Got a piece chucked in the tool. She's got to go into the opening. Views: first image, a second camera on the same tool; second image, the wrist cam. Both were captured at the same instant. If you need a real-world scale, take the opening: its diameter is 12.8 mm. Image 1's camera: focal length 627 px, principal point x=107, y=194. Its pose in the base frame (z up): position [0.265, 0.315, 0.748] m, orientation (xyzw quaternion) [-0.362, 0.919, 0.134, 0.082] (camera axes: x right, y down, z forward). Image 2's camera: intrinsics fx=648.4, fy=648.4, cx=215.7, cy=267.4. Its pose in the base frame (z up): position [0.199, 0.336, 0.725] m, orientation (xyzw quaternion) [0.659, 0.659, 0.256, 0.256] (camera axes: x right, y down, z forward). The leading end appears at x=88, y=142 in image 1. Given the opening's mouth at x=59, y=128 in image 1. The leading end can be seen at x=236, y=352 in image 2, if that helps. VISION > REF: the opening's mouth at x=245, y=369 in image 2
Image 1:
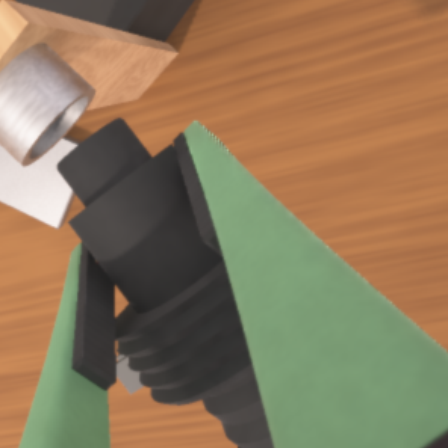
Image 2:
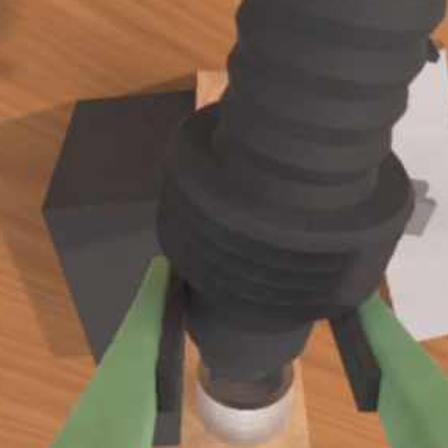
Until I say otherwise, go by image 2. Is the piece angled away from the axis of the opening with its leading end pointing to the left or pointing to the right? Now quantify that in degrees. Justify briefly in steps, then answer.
Leading end at x=236, y=352
50 mm back along its center line: x=325, y=53
If it were straight, that would be at x=246, y=45
The difference has a component of 79.5 px to the right
At about 9.46 px/mm, that's 79.5 / 9.46 = 8.4 mm
Its tail end leans asin(8.4 / 50) = 10° that way, so its leading end points to the left
Answer: left, 10 degrees

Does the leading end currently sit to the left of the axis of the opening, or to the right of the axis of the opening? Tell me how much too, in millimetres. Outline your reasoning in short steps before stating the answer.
Leading end at x=236, y=352, opening at x=245, y=369
Gap along the axis ≈ 4.7 mm
Pushed straight in, it lands at x=235, y=371
Its miss has a component of 9.8 px to the left
Scale that way ≈ 6.14 px/mm
Offset = 9.8 / 6.14 = 1.6 mm
Answer: left, 1.6 mm

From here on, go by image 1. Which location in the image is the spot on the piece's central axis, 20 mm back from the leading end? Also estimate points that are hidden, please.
x=169, y=249

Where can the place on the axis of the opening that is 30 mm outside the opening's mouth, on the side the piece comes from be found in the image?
x=205, y=266

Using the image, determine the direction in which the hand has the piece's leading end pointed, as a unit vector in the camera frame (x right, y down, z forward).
[-0.60, -0.80, 0.01]

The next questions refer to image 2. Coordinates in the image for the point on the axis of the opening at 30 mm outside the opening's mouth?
x=252, y=226

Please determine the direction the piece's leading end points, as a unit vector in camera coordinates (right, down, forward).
[-0.17, 0.72, 0.67]

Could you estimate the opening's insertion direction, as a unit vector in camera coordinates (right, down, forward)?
[0.00, 0.74, 0.67]

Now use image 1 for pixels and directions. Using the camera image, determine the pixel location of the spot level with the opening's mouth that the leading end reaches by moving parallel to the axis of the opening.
x=65, y=120
